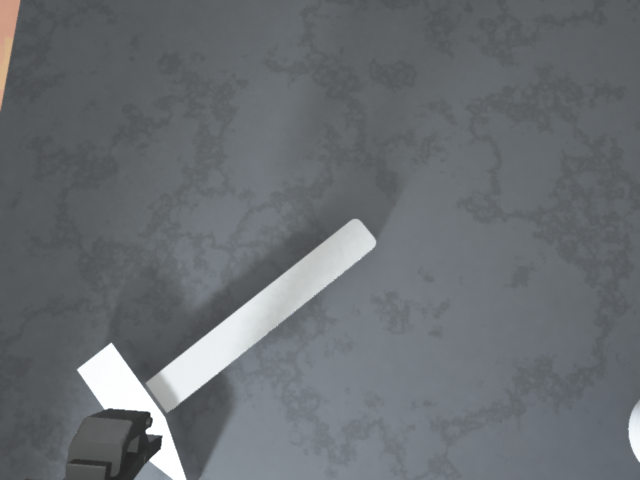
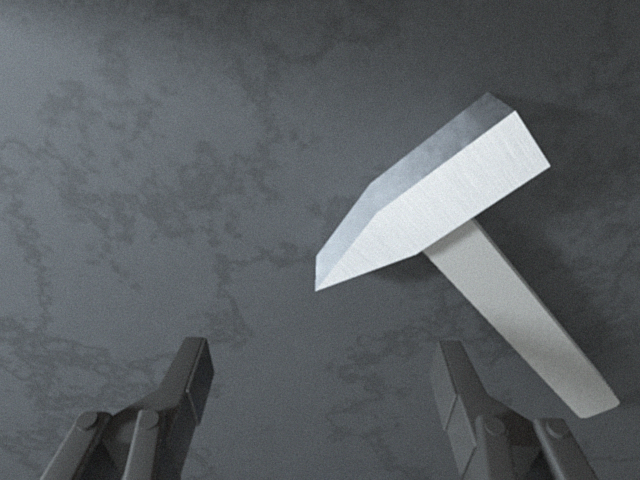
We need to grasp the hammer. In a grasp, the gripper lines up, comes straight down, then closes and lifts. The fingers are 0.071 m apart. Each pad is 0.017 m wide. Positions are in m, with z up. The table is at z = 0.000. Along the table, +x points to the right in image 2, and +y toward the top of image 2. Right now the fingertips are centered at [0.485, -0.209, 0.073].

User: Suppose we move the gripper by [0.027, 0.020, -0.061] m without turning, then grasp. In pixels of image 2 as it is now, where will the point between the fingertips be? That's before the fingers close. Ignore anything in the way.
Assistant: [388, 209]

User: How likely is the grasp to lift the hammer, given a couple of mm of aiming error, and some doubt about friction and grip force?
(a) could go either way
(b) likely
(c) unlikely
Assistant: c

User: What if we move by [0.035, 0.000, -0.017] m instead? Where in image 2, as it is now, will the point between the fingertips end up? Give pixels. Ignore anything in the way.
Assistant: [419, 319]

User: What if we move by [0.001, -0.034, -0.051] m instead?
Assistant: [325, 318]

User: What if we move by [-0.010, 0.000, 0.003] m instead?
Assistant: [288, 363]

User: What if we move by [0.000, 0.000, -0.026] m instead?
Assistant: [322, 301]
